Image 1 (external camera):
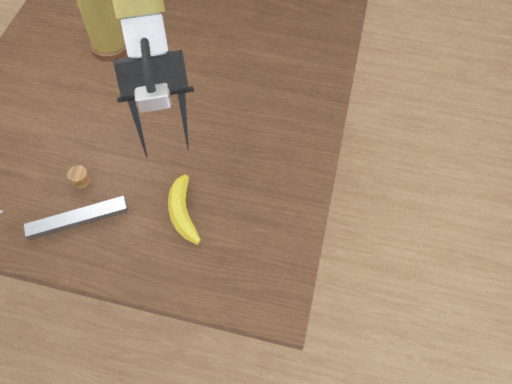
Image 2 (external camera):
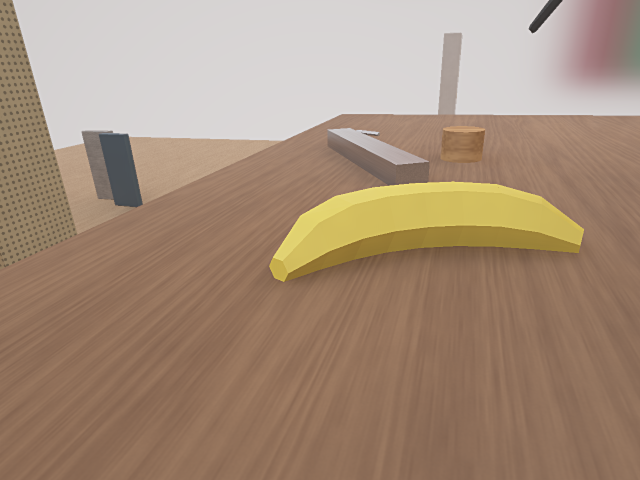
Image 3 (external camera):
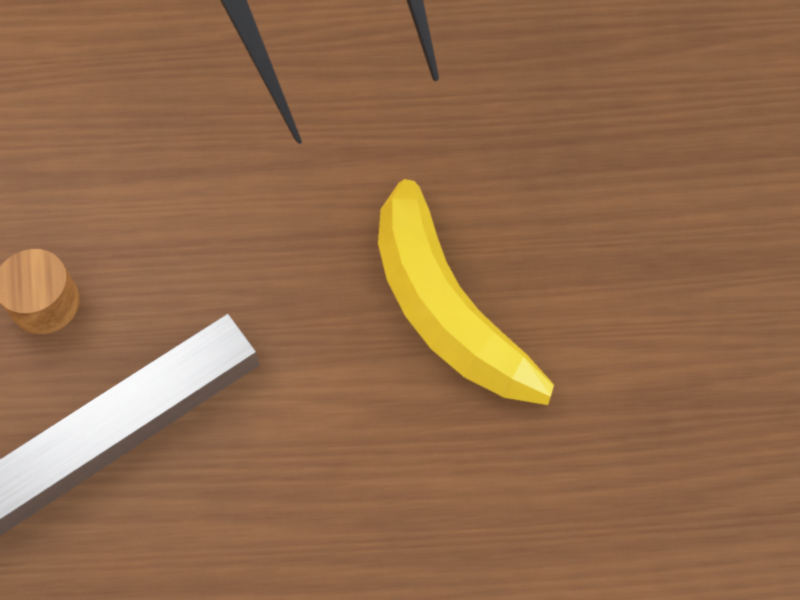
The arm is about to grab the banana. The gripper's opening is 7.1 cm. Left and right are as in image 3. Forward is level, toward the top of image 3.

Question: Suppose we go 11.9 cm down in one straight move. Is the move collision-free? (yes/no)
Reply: no
